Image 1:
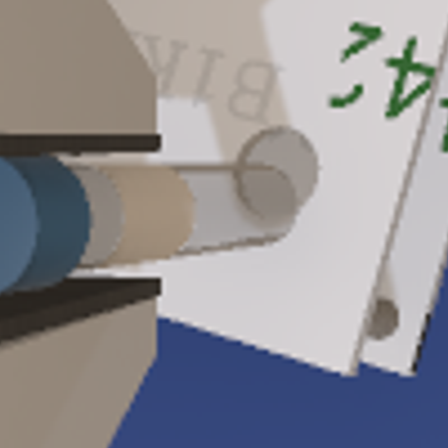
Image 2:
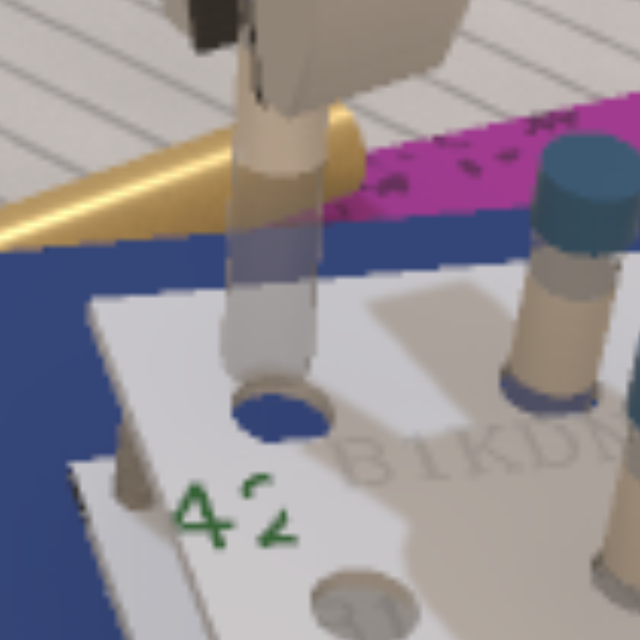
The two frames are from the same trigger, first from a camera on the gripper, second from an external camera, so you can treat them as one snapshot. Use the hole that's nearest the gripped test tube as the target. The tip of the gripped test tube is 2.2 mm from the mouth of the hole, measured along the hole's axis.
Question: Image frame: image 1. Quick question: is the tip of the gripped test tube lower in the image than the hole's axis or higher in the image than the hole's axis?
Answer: lower
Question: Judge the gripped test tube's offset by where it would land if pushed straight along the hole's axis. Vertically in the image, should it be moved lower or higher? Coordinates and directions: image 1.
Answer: Higher
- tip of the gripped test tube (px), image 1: (264, 204)
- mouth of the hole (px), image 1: (276, 171)
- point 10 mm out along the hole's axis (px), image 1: (236, 156)
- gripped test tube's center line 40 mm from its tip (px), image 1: (37, 220)
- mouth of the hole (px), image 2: (282, 410)
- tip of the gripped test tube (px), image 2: (266, 368)
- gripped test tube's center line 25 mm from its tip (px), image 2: (280, 135)
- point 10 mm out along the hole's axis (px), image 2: (295, 329)
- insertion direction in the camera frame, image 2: [-0.08, 0.78, 0.62]
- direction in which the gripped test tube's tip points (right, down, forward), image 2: [-0.02, 0.87, 0.50]
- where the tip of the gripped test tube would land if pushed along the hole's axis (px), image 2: (263, 385)
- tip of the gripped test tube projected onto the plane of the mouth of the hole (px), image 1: (272, 207)
